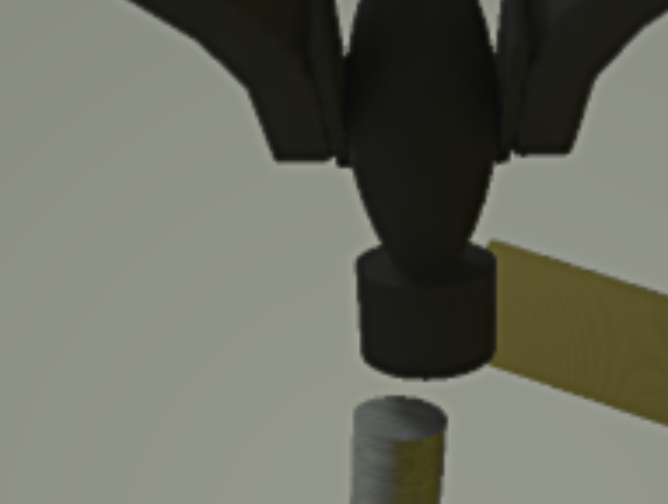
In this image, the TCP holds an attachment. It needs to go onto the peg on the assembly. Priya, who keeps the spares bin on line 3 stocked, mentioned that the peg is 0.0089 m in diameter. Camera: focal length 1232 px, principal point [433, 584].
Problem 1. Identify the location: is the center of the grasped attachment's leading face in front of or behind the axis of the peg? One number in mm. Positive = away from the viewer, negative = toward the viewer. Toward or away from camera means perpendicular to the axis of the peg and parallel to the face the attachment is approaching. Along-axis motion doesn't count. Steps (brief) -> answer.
Leading end at [428, 352], peg at [400, 417]
Gap along the axis ≈ 3.4 mm
Pushed straight on, it lands at [426, 383]
Its miss has a component of 35.0 px away from the viewer
Scale that way ≈ 4.7 px/mm
Offset = 35.0 / 4.7 = 7.4 mm
Answer: +7.4

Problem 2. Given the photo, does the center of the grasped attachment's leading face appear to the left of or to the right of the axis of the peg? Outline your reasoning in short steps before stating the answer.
Leading end at [428, 352], peg at [400, 417]
Gap along the axis ≈ 3.4 mm
Pushed straight on, it lands at [426, 383]
Its miss has a component of 23.9 px to the right
Scale that way ≈ 10.34 px/mm
Offset = 23.9 / 10.34 = 2.3 mm
Answer: right
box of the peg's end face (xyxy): [353, 395, 447, 440]
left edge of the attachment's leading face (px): [361, 353]
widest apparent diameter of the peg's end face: 95 px
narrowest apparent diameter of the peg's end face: 44 px
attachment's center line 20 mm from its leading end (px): [422, 142]
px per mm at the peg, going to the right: 10.6
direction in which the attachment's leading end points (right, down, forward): [0.02, 0.82, 0.57]
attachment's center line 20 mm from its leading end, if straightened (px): [442, 142]
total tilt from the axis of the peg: 5°
